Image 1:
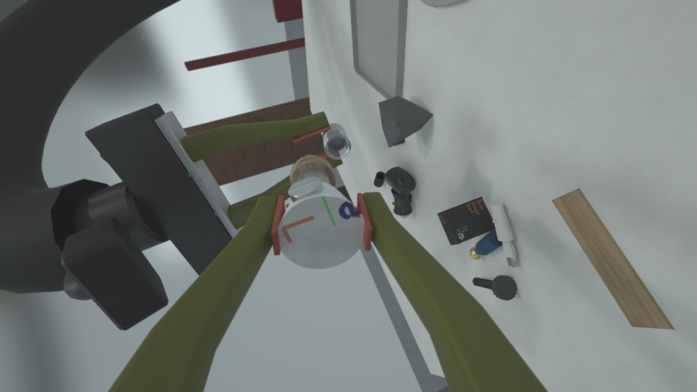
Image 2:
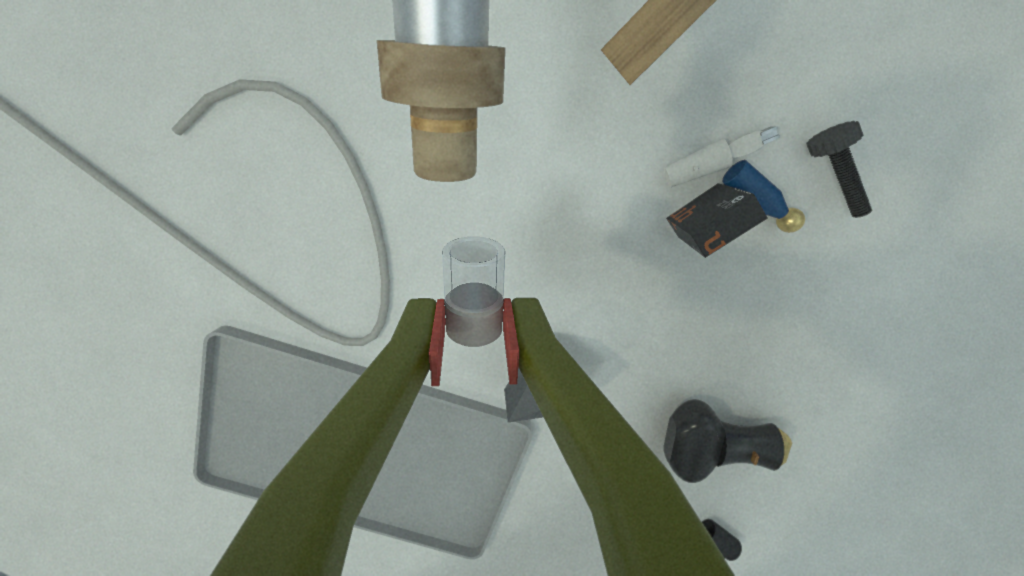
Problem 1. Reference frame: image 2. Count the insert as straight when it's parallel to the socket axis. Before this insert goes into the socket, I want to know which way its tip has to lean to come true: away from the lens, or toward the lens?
Away from the lens
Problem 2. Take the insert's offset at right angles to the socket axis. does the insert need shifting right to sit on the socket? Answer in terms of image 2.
yes
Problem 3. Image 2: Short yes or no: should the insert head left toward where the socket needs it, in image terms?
No
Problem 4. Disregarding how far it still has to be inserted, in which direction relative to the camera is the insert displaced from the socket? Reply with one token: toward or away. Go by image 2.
toward
